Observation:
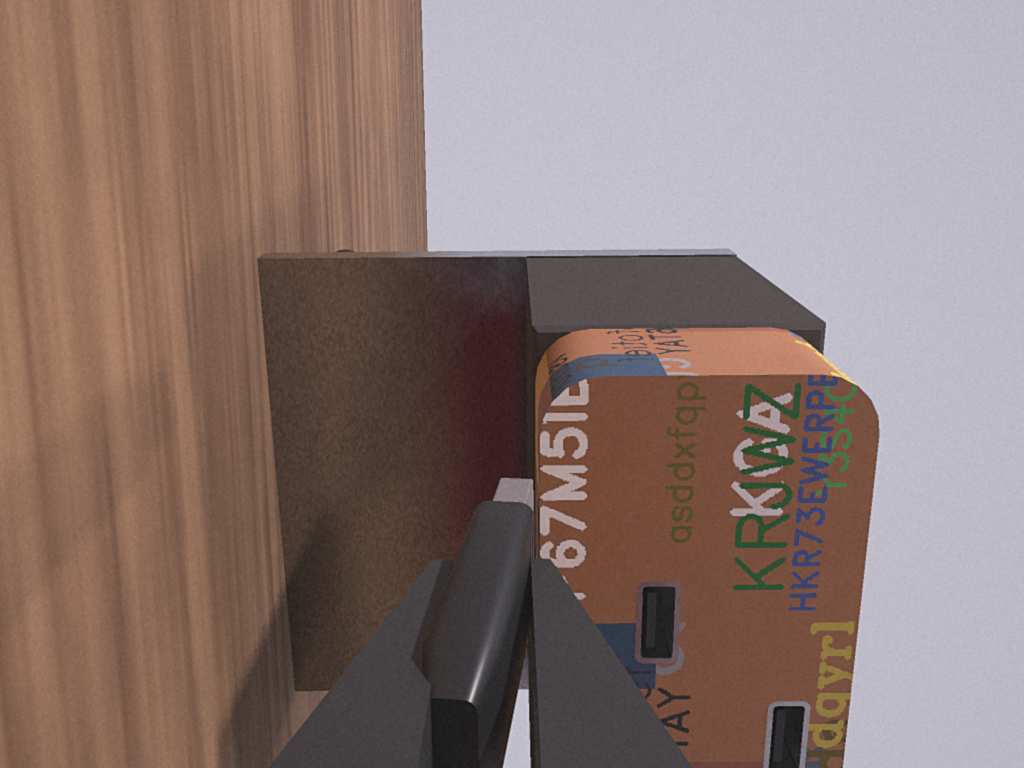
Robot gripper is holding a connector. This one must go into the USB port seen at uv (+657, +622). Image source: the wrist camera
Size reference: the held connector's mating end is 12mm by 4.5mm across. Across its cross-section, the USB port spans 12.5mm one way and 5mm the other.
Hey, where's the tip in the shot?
[517, 518]

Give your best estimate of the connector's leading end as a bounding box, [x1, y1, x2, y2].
[500, 477, 533, 558]

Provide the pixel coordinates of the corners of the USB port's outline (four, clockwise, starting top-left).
[642, 586], [675, 586], [672, 658], [640, 658]

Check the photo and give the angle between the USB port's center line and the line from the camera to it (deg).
32

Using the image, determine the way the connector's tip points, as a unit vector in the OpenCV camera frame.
[0.13, -0.29, 0.95]

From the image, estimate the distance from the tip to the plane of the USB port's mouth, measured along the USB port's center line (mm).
9.6

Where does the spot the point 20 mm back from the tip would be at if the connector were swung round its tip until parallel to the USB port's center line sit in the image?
[518, 591]

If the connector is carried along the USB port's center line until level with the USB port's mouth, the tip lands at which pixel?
[516, 490]

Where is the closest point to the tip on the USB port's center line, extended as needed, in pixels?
[667, 658]

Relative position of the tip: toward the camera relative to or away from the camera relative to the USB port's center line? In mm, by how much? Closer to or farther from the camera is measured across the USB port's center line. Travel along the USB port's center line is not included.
25.3 mm toward

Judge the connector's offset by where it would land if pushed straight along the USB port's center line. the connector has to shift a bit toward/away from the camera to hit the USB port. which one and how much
away, 25.3 mm
